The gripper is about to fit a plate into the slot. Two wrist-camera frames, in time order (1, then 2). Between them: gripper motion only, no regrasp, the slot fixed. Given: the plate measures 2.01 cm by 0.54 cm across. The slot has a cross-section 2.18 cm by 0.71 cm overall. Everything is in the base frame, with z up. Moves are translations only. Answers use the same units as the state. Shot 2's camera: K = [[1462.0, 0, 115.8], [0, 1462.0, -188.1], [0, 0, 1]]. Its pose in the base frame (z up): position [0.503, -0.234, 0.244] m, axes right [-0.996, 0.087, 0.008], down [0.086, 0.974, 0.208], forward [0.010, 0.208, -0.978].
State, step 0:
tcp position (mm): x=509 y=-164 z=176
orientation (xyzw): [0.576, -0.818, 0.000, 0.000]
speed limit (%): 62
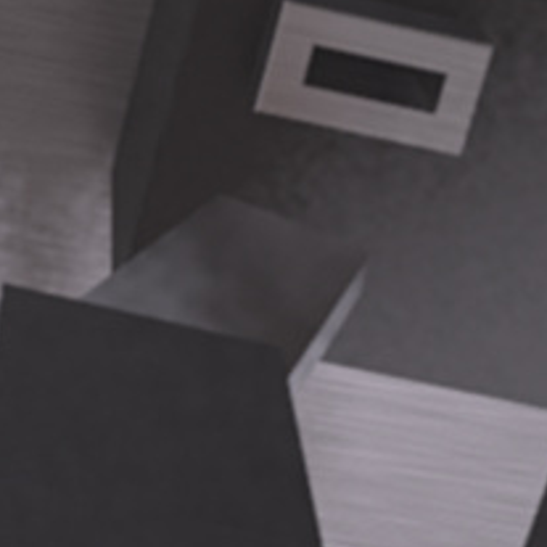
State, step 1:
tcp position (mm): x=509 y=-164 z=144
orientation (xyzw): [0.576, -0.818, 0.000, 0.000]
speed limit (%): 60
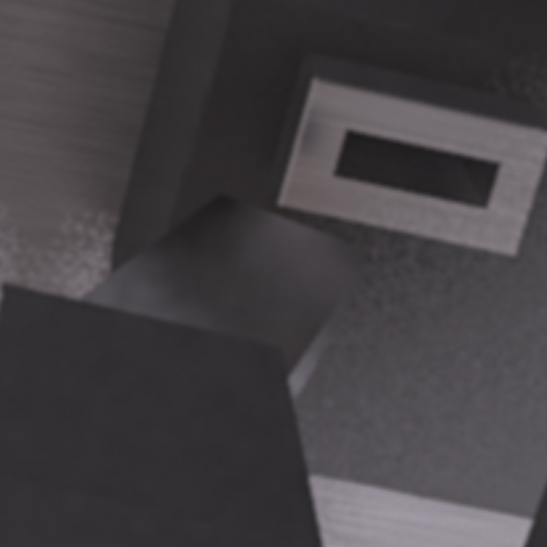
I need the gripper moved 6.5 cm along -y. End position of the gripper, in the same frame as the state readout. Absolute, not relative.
x=509 y=-229 z=144

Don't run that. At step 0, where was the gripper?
x=509 y=-164 z=176

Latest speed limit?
60%

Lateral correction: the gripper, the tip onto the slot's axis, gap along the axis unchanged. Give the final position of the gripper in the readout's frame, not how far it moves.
x=490 y=-165 z=144
